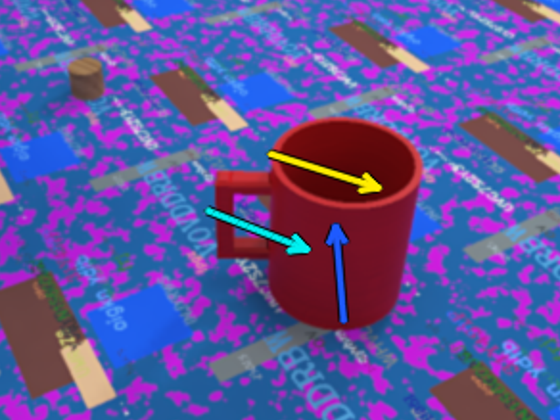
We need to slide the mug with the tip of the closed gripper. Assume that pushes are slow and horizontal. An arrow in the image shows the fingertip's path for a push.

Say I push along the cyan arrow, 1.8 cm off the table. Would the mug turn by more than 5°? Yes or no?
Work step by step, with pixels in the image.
The push goes from (208, 210) to (306, 249).
In the image, it goes mostly right.
The center of mass is at (327, 231). Projected to the push's height, it's at (324, 256).
The push's line passes through the center of mass.
Pushing right, through the center of mass, slides it with almost no turn.
Answer: No
